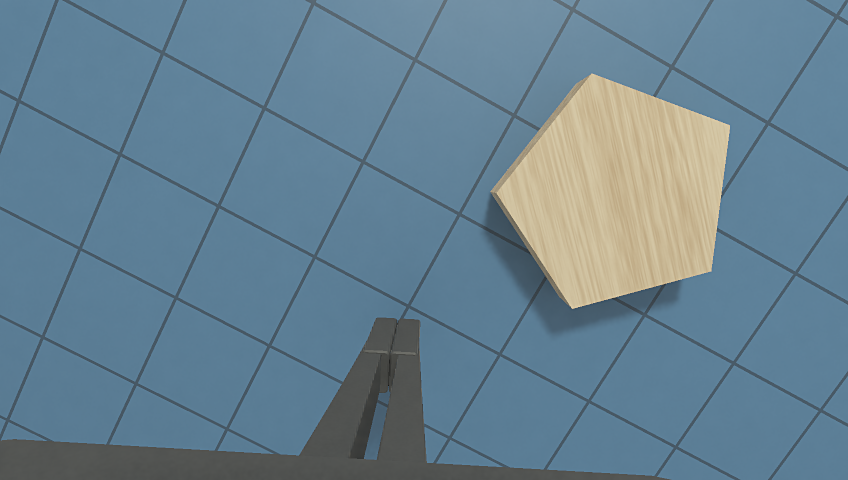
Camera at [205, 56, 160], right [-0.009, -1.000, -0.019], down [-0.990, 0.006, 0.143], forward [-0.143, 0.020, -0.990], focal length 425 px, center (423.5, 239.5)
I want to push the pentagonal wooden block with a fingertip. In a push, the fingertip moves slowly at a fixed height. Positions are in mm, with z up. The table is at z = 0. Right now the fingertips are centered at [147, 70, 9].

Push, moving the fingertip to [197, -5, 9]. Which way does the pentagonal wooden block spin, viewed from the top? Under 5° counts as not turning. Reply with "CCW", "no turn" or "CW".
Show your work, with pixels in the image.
The push goes from [397, 335] to [606, 198].
In the image, it goes mostly right.
The center of mass is at [610, 196].
The push's line passes through the center of mass.
Pushing right, through the center of mass, slides it with almost no turn.
Answer: no turn

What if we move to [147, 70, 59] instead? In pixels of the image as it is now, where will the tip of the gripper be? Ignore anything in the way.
[381, 407]

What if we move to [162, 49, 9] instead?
[452, 296]
